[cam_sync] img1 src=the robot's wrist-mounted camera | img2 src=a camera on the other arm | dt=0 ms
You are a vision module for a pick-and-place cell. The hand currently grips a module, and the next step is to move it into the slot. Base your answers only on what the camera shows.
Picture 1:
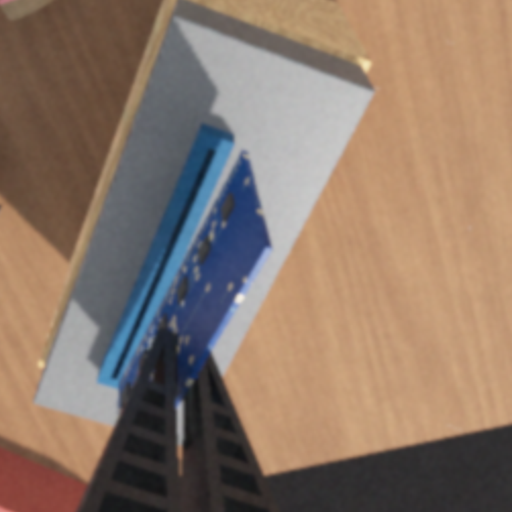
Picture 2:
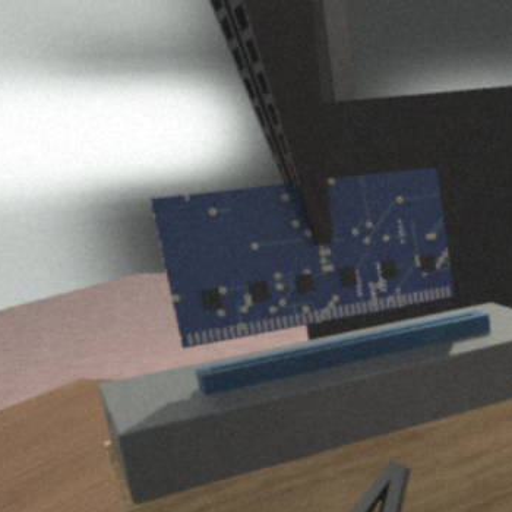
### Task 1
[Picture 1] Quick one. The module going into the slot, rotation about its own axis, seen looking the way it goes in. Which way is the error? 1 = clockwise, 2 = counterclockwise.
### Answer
1

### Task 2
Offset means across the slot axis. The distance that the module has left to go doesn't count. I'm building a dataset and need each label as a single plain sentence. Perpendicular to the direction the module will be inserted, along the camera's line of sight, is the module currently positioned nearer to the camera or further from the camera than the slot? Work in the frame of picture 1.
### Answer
It is positioned nearer to the camera.

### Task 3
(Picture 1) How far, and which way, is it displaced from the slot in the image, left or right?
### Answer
5 mm right

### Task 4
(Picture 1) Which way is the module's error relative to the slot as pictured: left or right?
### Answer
Right

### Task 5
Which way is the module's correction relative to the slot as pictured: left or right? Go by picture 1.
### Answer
Left

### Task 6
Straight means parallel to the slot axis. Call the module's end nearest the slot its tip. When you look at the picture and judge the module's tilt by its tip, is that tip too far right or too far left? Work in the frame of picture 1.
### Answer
The tip is too far left.
